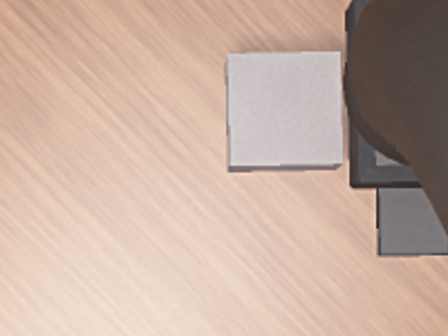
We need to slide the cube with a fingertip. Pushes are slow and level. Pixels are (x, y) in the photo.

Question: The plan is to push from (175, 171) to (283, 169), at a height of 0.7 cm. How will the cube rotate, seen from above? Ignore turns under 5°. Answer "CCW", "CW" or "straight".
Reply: CCW
